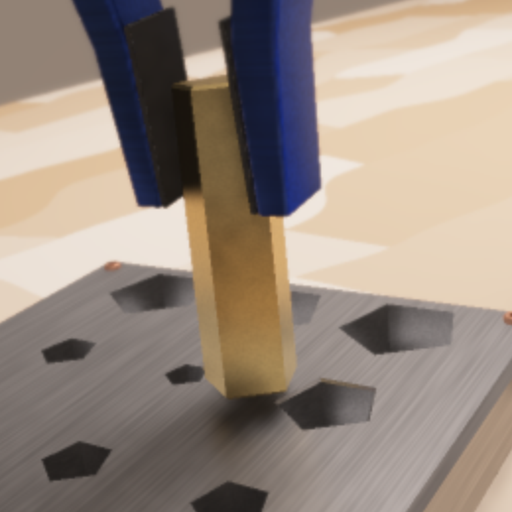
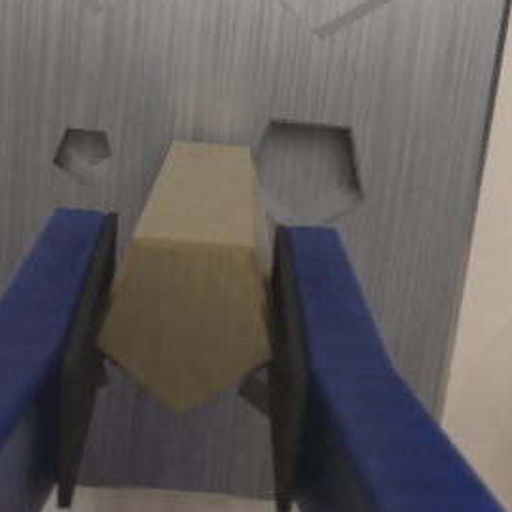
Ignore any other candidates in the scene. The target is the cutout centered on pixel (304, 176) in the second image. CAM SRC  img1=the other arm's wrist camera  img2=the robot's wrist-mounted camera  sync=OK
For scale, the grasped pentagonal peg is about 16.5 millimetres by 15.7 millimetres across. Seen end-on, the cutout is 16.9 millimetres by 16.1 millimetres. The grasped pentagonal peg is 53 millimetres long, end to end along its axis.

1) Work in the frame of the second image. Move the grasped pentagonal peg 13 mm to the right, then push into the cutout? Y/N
No. Swing the grasped pentagonal peg's back end 4 deg further from the camera, pivoting on its tip. Then make that move, and guide it straight in.
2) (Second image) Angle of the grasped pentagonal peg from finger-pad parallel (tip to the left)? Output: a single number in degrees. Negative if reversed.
-1
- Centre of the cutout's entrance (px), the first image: (328, 403)
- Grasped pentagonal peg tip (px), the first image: (252, 381)
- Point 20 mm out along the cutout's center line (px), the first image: (318, 296)
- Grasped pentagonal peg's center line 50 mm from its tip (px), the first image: (222, 95)
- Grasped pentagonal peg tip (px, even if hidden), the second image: (207, 194)
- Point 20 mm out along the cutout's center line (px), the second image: (317, 220)
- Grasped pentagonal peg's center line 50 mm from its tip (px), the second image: (187, 313)
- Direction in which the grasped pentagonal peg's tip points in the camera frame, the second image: [-0.03, -0.18, 0.98]
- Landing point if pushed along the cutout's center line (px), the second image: (208, 187)
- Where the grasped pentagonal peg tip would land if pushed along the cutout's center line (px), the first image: (254, 397)
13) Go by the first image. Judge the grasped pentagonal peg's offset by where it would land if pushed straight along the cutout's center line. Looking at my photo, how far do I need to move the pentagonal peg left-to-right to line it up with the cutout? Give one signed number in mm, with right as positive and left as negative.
+13 mm
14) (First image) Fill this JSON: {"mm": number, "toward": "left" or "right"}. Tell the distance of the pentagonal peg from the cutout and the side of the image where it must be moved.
{"mm": 13, "toward": "right"}
